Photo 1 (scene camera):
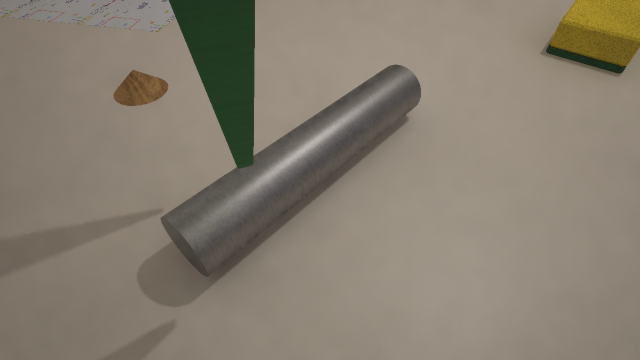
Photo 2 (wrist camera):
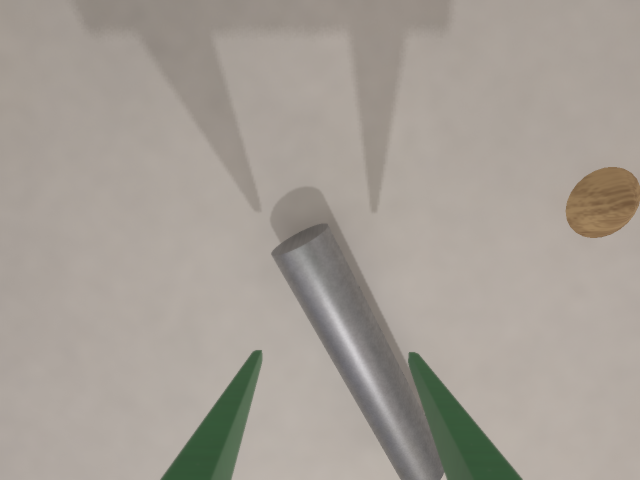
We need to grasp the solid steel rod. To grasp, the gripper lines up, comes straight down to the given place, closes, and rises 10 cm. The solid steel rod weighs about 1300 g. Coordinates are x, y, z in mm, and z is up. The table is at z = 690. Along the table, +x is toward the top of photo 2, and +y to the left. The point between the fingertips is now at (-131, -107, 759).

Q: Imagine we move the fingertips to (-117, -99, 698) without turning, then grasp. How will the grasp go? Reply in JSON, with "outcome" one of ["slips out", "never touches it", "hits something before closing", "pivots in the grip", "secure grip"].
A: {"outcome": "pivots in the grip"}

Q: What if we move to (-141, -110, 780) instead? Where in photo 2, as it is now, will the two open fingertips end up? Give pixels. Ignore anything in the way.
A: (262, 420) and (433, 423)
